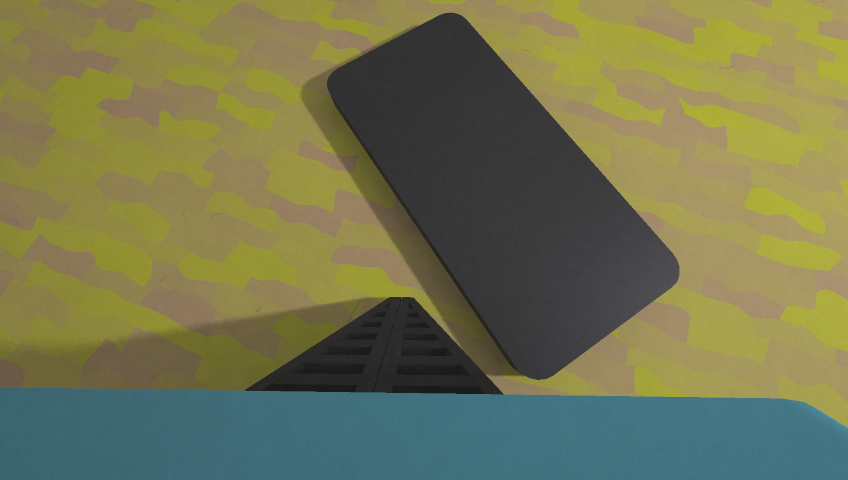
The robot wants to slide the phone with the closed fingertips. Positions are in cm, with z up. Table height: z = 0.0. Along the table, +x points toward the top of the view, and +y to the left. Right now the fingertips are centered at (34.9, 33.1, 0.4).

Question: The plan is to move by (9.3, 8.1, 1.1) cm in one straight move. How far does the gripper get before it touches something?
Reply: All the way

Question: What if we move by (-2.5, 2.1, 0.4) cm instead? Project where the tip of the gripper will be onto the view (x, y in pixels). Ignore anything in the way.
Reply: (338, 380)

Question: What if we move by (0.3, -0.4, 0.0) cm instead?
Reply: (412, 297)

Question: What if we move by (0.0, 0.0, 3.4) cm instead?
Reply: (391, 299)

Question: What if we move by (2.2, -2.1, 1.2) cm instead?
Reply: (459, 240)
